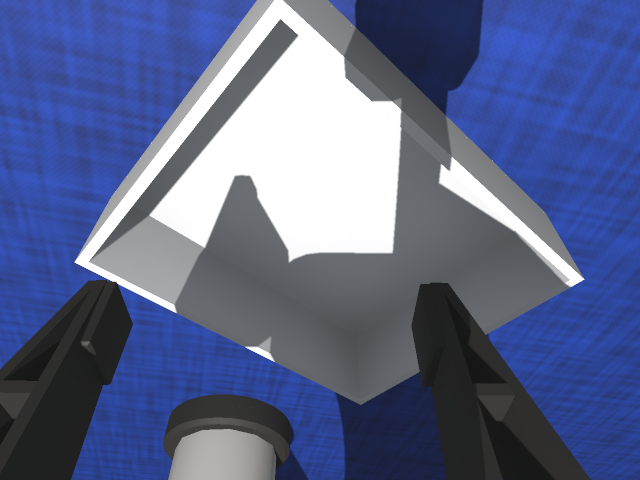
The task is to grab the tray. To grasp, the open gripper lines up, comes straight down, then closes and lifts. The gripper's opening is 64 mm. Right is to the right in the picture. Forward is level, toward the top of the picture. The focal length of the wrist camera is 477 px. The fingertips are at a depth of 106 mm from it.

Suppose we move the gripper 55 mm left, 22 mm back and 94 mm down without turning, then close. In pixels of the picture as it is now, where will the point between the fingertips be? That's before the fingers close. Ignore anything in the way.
[155, 164]

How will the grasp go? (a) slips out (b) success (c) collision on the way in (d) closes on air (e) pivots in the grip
b

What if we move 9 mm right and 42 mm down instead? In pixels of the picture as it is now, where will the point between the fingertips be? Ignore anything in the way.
[314, 193]

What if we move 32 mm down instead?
[280, 214]

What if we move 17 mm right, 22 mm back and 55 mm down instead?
[337, 223]

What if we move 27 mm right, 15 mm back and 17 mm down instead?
[378, 291]
